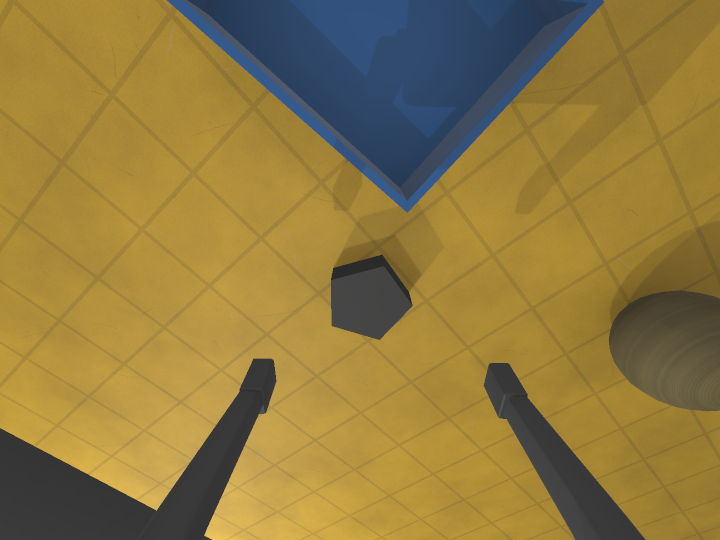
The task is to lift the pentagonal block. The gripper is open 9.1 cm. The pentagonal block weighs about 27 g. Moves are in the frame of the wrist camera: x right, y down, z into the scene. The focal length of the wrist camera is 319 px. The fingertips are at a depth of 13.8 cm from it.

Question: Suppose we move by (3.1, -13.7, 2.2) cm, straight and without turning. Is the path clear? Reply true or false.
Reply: false

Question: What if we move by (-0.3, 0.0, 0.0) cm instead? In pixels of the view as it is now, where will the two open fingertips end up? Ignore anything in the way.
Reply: (268, 370) and (478, 374)

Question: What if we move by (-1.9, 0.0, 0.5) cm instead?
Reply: (236, 366) and (439, 370)
